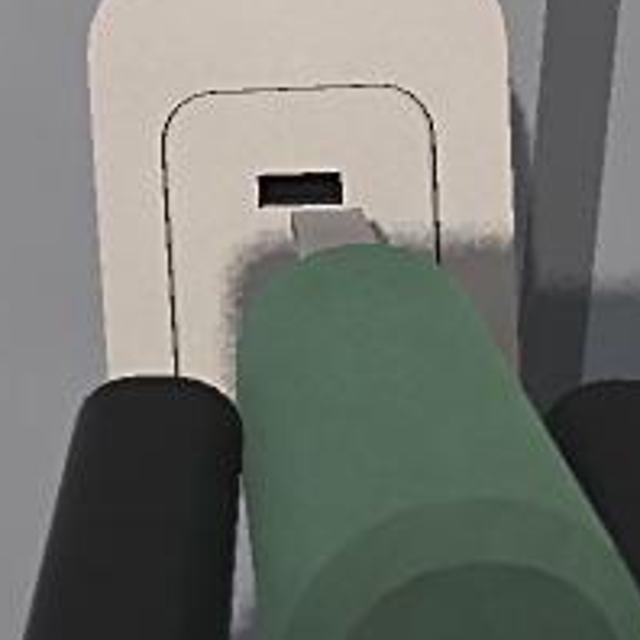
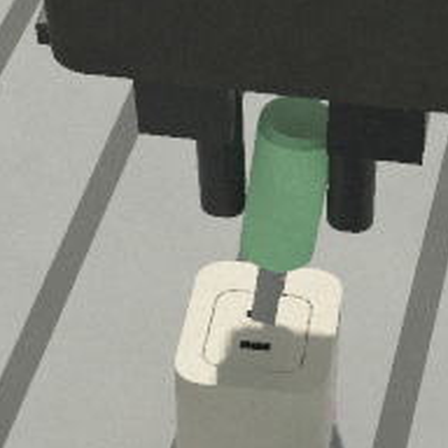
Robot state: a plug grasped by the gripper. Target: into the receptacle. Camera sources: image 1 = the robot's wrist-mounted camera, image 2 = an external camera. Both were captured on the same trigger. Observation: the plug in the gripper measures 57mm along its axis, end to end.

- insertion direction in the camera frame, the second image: [-0.02, 0.74, 0.68]
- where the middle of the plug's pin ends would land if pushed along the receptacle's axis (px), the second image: (266, 331)
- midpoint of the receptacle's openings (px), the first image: (303, 255)
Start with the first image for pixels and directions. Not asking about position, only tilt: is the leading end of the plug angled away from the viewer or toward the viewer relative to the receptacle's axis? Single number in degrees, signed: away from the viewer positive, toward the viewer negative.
0
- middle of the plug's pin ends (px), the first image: (326, 286)
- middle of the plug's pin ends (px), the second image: (266, 306)
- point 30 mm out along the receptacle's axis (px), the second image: (260, 235)
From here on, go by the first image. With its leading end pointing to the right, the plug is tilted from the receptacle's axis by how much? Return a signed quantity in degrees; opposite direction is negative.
-6
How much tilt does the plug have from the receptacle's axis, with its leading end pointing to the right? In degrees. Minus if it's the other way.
-6
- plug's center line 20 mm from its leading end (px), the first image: (359, 389)
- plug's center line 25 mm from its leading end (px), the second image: (280, 227)
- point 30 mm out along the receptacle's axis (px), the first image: (301, 406)
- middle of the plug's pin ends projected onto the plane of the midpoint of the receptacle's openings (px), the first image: (325, 254)
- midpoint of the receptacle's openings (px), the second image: (258, 330)
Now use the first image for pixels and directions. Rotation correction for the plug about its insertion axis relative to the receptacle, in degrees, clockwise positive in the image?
-3
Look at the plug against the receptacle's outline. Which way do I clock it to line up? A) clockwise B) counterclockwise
B
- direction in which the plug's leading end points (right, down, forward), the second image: [-0.14, 0.72, 0.68]
